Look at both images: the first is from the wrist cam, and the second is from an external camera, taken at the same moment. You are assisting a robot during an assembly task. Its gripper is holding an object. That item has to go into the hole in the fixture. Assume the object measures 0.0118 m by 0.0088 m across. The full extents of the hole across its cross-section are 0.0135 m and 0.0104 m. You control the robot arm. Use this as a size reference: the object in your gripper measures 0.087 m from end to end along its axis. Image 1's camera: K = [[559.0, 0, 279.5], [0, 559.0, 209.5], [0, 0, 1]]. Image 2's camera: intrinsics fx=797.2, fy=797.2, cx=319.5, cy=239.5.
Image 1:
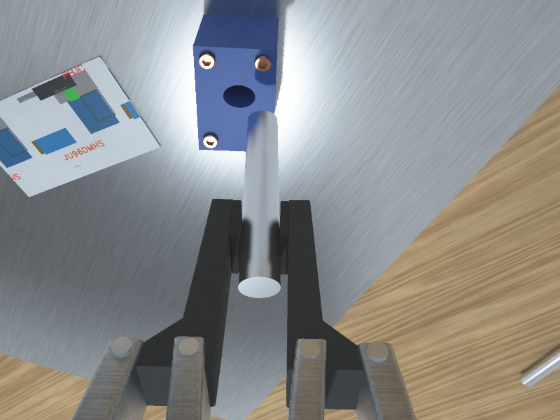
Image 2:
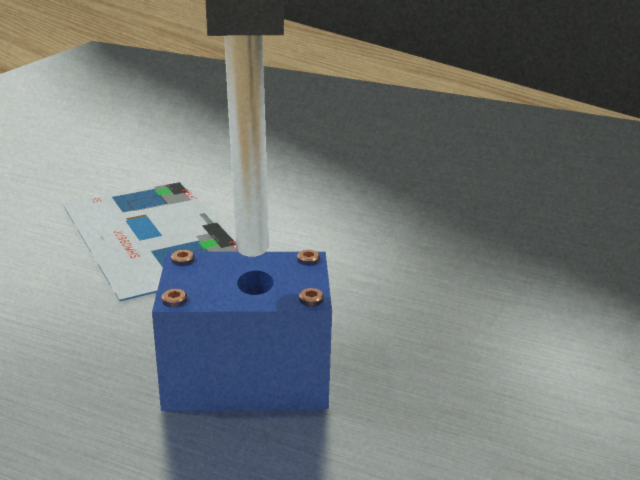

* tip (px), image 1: (262, 120)
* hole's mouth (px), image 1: (239, 96)
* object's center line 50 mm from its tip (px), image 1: (261, 201)
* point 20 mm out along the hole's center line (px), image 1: (235, 121)
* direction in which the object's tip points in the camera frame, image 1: [-0.01, -0.65, 0.76]
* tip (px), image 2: (252, 244)
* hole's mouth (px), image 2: (255, 282)
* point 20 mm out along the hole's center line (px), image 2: (254, 220)
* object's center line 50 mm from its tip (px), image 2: (244, 59)
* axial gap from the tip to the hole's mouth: 18 mm
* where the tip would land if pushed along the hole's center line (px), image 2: (253, 302)
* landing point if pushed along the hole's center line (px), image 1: (264, 98)

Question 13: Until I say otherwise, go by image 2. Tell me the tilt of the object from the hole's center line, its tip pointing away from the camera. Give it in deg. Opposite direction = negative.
+2

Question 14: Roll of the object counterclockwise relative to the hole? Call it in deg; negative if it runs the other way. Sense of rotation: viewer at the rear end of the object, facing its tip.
+2

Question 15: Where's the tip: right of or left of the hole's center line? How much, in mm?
left, 1 mm

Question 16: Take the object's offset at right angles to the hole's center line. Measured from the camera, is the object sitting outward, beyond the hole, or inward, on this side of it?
Inward

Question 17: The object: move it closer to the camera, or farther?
Farther

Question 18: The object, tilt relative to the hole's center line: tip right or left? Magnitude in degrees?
right, 1°

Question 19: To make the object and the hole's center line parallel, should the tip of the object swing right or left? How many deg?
left, 1°

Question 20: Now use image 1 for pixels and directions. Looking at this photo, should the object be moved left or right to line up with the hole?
It should be moved left.
